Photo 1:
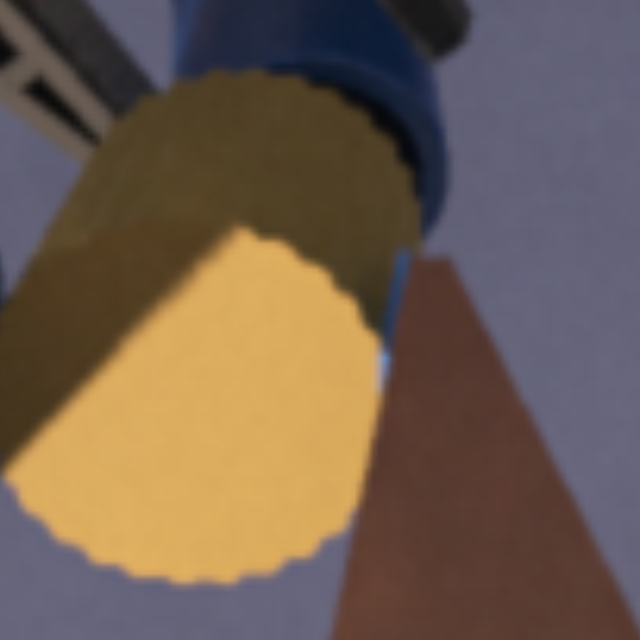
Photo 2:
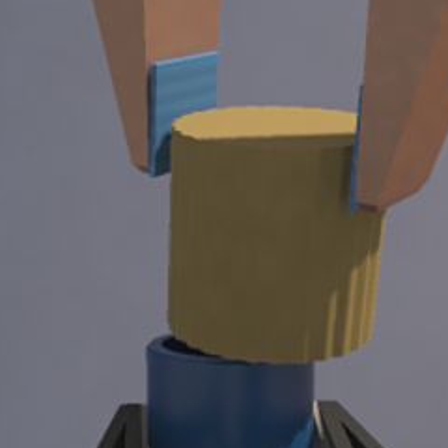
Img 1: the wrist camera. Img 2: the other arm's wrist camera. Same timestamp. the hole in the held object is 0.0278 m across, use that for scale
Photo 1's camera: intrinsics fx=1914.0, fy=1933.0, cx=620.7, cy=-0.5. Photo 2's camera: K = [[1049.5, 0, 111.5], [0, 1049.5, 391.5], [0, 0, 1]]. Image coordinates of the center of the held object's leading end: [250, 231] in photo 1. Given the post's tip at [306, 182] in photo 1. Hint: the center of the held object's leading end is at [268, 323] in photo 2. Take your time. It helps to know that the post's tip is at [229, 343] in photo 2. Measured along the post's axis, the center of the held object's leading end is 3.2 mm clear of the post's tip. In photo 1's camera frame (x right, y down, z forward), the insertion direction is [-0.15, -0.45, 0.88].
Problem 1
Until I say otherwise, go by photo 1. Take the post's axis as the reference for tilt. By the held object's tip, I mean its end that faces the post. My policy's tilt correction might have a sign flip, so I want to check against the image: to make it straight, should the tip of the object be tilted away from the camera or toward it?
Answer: The tip should be tilted toward the camera.
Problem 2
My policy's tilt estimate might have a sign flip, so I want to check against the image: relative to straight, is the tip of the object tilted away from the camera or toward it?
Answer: The tip is tilted away from the camera.
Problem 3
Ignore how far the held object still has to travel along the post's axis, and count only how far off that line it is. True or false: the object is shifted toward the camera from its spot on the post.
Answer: False
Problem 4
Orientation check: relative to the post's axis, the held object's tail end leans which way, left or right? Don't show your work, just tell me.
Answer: left
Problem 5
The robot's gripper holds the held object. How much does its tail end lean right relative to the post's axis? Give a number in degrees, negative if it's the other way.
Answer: -8
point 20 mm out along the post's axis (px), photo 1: [309, 308]
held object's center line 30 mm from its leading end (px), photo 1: [189, 400]
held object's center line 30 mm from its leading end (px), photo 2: [281, 132]
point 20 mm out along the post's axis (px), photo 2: [230, 216]
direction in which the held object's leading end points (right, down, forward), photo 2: [0.00, 0.91, 0.42]
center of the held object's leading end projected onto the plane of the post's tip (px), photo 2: [268, 343]
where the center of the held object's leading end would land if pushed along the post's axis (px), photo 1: [250, 212]
